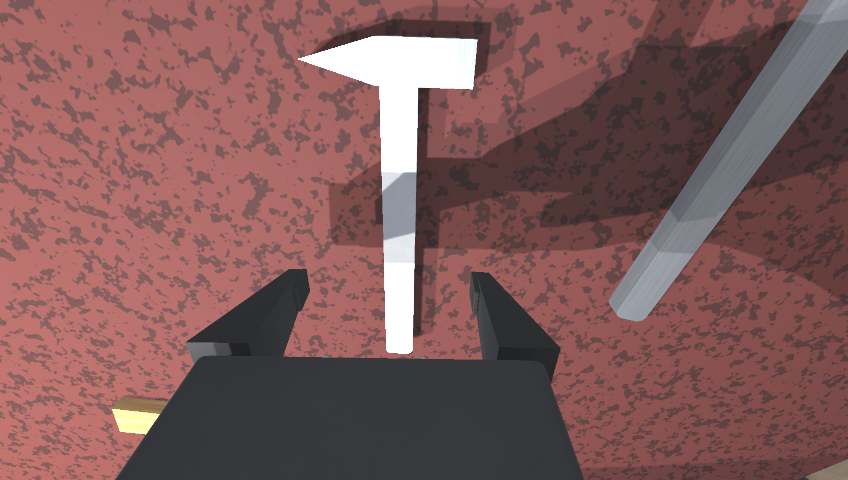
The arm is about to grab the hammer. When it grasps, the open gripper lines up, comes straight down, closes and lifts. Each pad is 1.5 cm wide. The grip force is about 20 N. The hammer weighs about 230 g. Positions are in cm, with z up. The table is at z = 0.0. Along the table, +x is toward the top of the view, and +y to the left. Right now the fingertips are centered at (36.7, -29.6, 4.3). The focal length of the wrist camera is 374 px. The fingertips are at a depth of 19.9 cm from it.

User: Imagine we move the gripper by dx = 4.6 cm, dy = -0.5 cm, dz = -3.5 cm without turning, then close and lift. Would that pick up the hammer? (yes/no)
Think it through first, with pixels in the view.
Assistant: Open fingertips: (322, 174) and (477, 177)
Their height above the table: 0.7 cm
Way in: clear.
The fingers overlap it by 0.8 cm from their tips.
Width at the pads: 1.8 cm
Once gripped, the pads press on it head-on.
Weight: about 230 g
Center of mass: (404, 89), 4.6 cm horizontally from the middle of where it's gripped
The pads can hold that.
Answer: yes
